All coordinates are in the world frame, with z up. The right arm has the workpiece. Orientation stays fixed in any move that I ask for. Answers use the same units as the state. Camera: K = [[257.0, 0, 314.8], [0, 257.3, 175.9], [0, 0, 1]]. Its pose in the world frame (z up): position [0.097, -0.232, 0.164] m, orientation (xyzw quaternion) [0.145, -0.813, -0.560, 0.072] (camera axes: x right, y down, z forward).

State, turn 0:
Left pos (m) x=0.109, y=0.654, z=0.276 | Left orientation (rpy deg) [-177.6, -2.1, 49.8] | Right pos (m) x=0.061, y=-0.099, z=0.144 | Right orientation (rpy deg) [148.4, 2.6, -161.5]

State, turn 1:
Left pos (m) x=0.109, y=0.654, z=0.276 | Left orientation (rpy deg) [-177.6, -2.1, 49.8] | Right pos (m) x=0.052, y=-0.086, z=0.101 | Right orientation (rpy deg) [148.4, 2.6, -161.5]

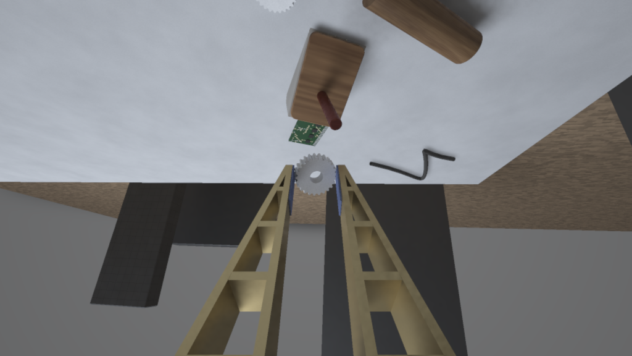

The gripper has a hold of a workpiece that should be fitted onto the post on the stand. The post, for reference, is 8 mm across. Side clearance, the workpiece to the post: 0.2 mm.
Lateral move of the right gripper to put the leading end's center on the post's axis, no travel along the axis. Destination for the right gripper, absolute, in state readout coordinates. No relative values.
x=0.046, y=-0.112, z=0.083
